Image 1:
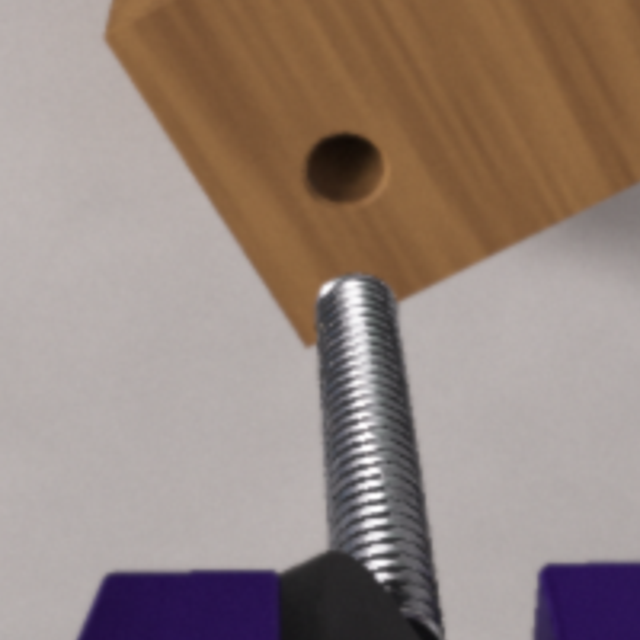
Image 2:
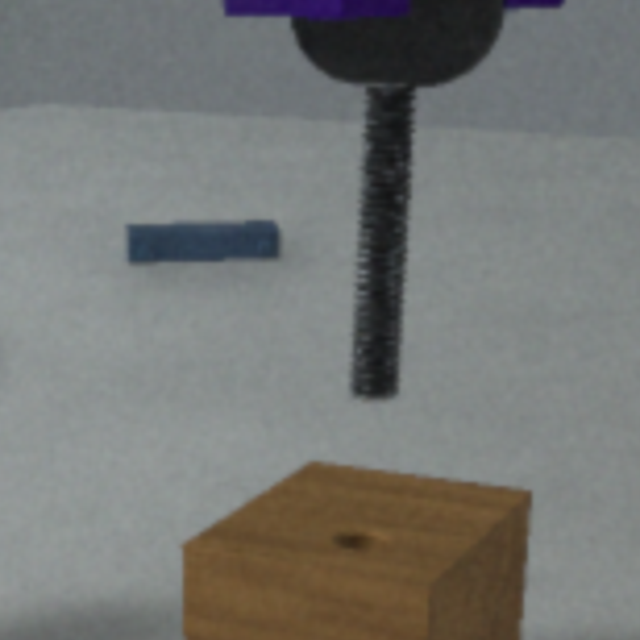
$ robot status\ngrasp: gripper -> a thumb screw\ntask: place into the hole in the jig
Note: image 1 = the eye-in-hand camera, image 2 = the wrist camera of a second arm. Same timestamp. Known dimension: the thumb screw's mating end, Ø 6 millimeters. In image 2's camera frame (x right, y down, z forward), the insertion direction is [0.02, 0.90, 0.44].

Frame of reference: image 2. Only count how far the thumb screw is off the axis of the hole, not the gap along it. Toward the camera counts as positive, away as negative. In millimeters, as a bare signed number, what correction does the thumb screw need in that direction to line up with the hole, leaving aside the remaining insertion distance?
-2
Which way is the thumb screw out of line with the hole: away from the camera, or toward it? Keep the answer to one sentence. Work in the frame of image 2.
It is out of line toward the camera.
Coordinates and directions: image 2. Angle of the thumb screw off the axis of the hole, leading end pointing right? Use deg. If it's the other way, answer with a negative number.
-1
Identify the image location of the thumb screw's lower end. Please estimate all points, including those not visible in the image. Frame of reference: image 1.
x=355, y=306
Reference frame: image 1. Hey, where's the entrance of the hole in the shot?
x=345, y=171
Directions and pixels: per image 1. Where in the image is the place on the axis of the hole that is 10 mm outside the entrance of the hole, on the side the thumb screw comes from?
x=352, y=228
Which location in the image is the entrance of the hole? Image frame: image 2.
x=361, y=540
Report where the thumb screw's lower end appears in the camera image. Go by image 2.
x=373, y=394
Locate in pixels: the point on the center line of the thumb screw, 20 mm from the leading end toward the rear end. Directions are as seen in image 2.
x=383, y=216
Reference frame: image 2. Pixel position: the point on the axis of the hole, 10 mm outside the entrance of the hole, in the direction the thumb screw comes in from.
x=363, y=460
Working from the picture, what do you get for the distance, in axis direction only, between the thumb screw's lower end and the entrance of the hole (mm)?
18
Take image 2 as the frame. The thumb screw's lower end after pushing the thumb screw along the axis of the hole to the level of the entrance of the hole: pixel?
x=369, y=544
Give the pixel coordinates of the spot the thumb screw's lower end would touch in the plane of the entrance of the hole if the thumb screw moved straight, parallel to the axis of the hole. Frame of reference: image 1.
x=343, y=191
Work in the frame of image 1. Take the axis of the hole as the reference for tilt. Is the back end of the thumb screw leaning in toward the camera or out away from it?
away
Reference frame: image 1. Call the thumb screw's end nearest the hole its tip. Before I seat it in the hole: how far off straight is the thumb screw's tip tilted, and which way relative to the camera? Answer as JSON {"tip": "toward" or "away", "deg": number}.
{"tip": "toward", "deg": 2}
